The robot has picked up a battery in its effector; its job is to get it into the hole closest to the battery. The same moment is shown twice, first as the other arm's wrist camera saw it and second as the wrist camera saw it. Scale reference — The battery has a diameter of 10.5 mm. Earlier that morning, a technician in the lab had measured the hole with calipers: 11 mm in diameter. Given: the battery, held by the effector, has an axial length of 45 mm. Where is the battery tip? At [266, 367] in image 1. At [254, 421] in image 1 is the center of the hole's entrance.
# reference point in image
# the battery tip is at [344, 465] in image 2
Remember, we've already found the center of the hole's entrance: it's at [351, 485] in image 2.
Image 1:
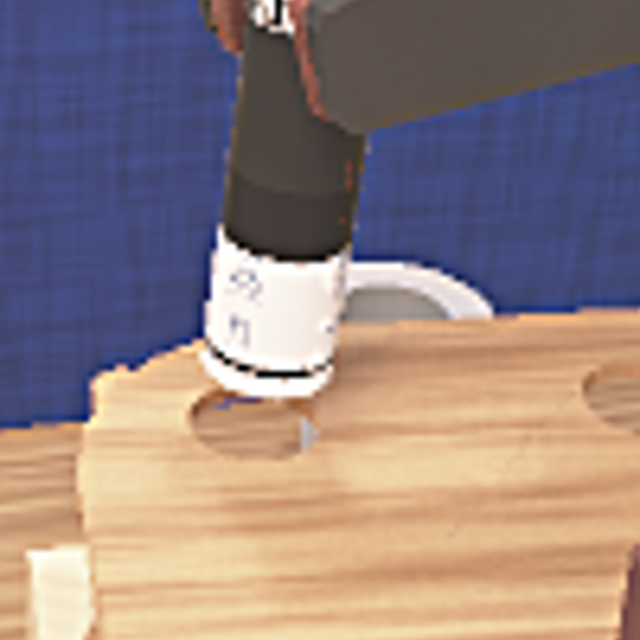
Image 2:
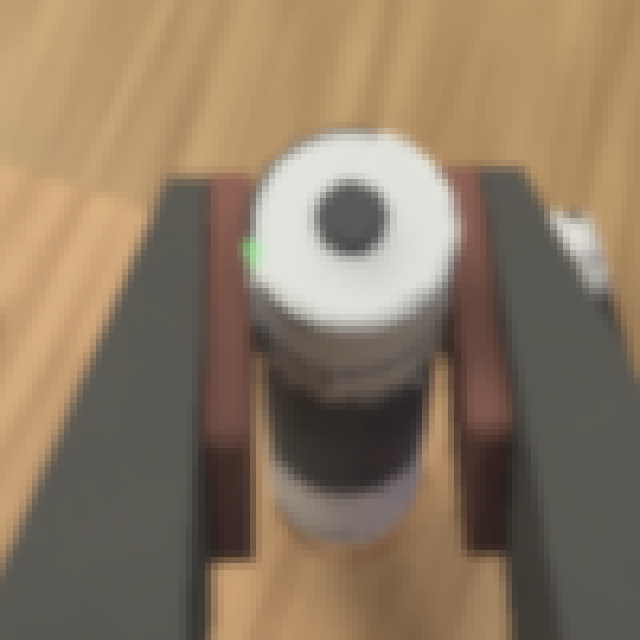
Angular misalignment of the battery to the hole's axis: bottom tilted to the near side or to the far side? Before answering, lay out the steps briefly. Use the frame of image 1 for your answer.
Bottom at [266, 367]
20 mm back along its center line: [297, 146]
If it were straight, that would be at [280, 152]
The difference has a component of 8.8 px to the far side
At about 6.22 px/mm, that's 8.8 / 6.22 = 1.4 mm
Its tail end leans asin(1.4 / 20) = 4° that way, so its bottom points to the near side
So: near side

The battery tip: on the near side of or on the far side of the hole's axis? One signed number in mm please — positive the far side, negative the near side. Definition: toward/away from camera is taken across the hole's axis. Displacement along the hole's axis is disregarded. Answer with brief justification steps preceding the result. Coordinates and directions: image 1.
Image 1: bottom at [266, 367], hole at [254, 421]
Image 2: bottom at [344, 465], hole at [351, 485]
Let g be the gap along the axis, d the offset away from image 1's camera, and s the offset to the right in image 1
s ≈ 0.7 mm
In image 1 it looks 4.4 mm out along the axis: 0.81 g + 0.59 d = 4.4
In image 2 it looks -0.4 mm across the axis (right is positive): 0.83 d - 0.56 s = -0.4
Solving: g = 5.4 mm, d = 0.0 mm
So: 0.0

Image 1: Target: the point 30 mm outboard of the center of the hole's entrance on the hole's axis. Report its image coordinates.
[274, 99]

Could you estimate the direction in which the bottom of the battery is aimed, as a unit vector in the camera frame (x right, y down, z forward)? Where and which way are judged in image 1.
[-0.09, 0.90, 0.43]

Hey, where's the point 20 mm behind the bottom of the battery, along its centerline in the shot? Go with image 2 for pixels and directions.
[347, 374]

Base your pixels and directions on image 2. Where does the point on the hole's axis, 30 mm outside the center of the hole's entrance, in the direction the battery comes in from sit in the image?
[343, 302]

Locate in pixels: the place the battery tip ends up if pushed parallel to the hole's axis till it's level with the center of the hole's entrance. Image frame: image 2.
[346, 493]

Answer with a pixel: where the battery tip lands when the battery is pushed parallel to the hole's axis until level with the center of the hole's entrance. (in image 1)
[262, 421]

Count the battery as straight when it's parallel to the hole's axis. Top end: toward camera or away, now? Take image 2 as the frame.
toward
